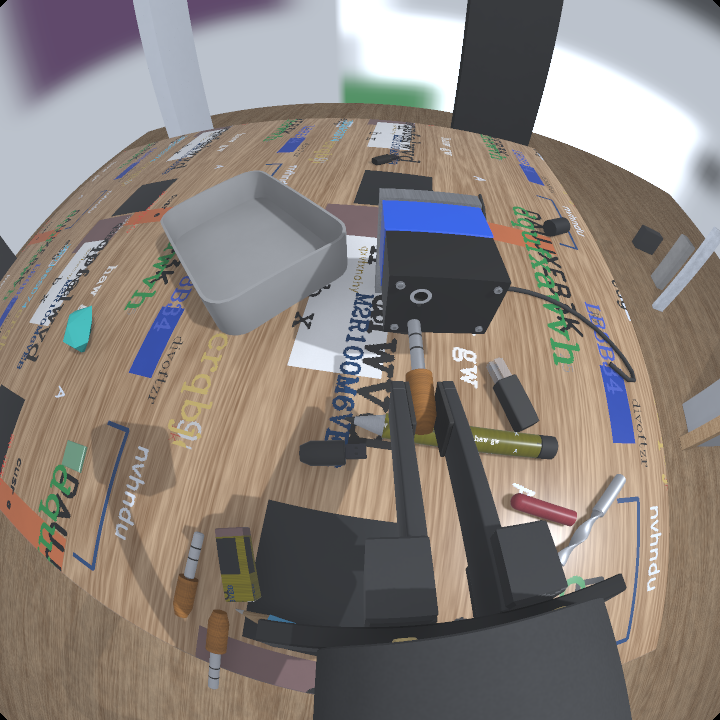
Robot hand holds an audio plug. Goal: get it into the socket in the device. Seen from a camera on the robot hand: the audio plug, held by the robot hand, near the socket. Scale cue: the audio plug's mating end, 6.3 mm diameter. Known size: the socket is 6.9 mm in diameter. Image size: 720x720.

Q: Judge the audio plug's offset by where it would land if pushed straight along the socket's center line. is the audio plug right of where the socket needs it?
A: no
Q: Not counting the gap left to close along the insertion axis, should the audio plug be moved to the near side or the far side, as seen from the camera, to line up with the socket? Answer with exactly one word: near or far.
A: near
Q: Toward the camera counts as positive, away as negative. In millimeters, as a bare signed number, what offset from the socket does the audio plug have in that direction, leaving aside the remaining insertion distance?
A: -11.5
